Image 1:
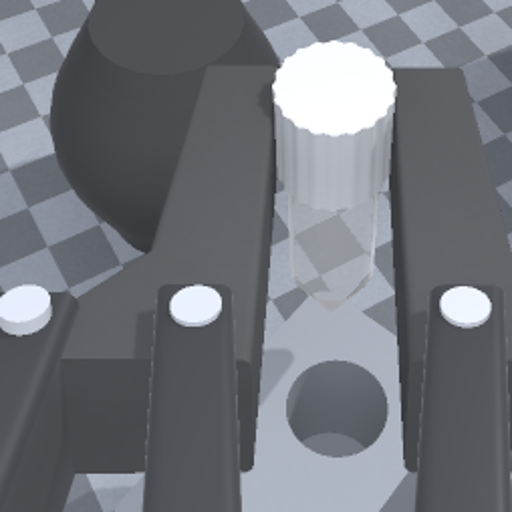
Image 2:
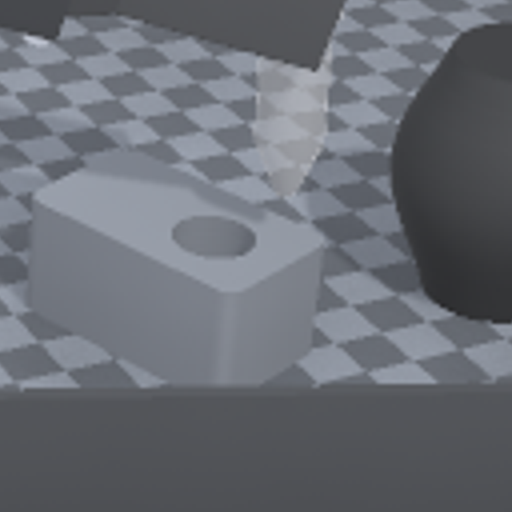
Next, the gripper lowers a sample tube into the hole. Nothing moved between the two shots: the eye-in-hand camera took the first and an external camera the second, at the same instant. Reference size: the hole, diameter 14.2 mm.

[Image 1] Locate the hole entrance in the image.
[337, 407]
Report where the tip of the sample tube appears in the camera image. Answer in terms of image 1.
[331, 302]
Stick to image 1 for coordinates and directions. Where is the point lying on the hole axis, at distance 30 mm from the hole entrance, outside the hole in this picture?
[349, 281]
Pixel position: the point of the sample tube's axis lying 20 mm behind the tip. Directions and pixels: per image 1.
[332, 221]
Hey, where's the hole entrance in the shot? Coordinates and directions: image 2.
[213, 236]
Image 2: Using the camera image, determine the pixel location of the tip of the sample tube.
[285, 194]
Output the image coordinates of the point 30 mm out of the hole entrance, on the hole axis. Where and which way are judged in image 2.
[231, 76]
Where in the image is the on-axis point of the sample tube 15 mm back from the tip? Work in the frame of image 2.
[291, 112]
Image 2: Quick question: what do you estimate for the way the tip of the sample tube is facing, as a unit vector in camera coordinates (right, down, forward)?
[0.02, 0.89, 0.45]
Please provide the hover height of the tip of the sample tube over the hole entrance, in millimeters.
8.4
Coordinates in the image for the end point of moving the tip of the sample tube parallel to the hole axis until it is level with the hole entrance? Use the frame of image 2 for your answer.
[279, 238]
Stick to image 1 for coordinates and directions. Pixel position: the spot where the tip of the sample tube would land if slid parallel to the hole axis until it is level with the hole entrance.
[328, 335]
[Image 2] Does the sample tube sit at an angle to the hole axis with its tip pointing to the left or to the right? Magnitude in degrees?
3° right
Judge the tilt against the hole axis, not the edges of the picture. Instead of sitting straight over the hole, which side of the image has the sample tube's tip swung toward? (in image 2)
Right
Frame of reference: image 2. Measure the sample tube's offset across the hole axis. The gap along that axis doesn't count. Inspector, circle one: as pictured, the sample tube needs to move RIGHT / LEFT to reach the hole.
Left
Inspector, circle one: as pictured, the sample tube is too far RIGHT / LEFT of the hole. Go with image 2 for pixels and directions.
Right
